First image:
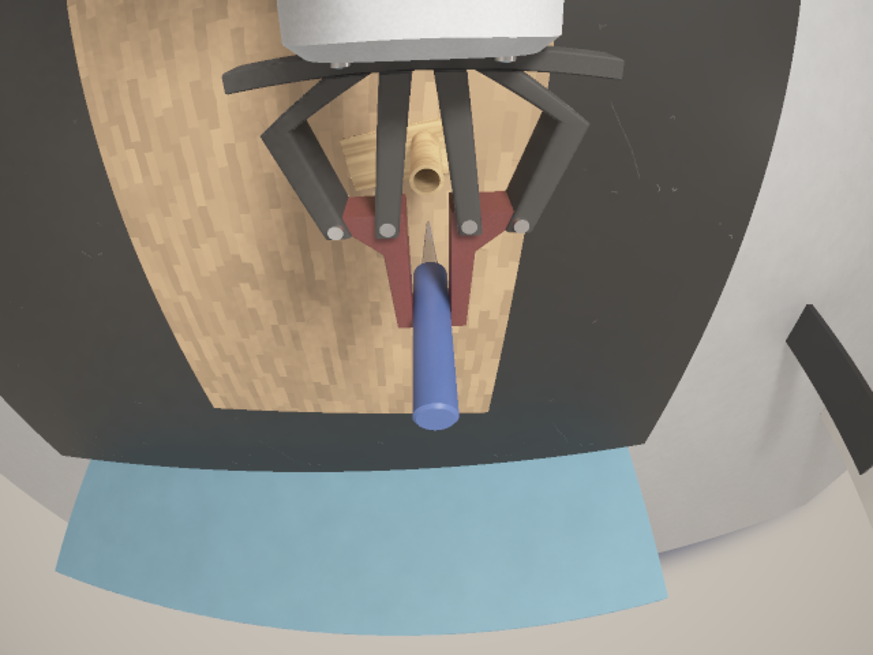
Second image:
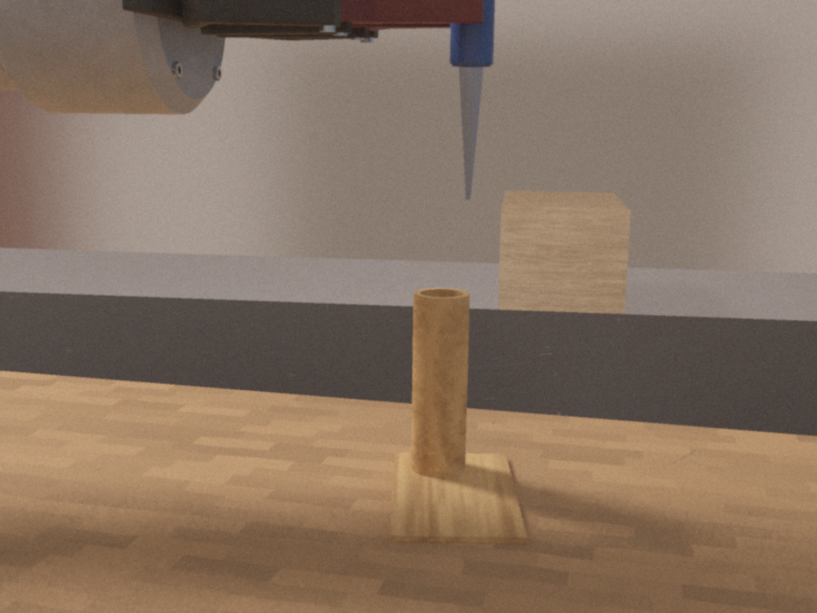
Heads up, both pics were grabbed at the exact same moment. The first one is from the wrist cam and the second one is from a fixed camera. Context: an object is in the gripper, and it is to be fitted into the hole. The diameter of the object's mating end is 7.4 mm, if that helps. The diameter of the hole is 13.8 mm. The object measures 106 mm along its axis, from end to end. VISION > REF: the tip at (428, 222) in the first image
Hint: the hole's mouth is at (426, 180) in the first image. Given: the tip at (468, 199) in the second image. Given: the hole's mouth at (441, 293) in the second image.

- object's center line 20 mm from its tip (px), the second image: (469, 133)
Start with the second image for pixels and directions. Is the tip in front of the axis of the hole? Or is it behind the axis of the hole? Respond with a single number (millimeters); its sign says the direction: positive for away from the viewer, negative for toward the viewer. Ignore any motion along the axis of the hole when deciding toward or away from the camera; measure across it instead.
-1.0
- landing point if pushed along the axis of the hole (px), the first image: (427, 193)
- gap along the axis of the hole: 29.9 mm
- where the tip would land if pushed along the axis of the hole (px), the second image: (465, 294)
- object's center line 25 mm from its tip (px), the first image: (429, 252)
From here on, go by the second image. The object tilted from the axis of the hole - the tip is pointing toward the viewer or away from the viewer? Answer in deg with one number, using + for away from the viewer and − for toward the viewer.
0
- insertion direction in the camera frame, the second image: [-0.01, 0.98, 0.20]
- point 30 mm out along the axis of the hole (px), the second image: (443, 198)
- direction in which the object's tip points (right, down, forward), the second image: [-0.01, 0.98, 0.20]
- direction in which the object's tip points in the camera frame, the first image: [-0.04, -0.70, 0.71]
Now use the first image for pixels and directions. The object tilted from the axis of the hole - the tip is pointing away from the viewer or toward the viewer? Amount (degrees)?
0°
